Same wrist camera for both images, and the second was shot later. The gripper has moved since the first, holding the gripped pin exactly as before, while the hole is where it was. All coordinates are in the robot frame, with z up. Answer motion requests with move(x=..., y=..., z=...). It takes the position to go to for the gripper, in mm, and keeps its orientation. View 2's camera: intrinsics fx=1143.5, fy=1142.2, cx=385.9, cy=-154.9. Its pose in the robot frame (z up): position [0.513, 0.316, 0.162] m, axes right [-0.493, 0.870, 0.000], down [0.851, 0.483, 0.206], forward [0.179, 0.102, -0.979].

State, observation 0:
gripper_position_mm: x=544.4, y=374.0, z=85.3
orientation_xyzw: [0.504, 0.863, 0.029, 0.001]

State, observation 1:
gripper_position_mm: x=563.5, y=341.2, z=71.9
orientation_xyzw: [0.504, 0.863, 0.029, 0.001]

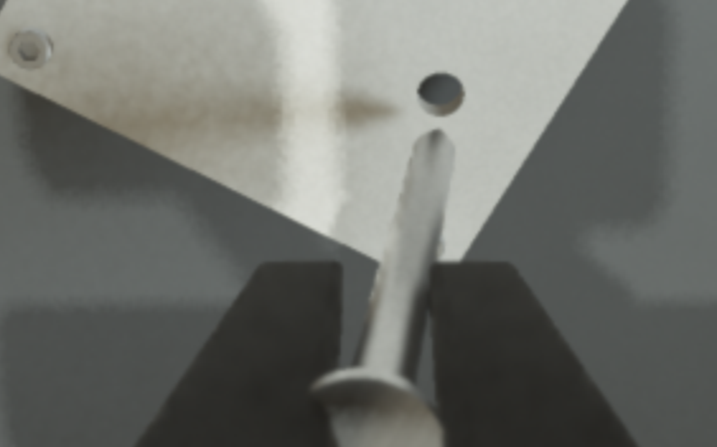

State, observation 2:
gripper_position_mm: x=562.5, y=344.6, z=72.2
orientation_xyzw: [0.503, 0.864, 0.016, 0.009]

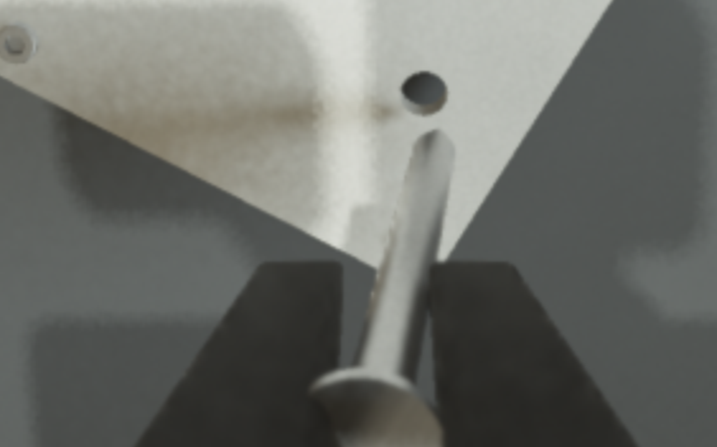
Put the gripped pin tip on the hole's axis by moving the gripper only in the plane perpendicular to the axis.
move(x=561.8, y=342.3, z=72.2)
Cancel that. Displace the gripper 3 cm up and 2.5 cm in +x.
move(x=587.5, y=344.6, z=102.2)
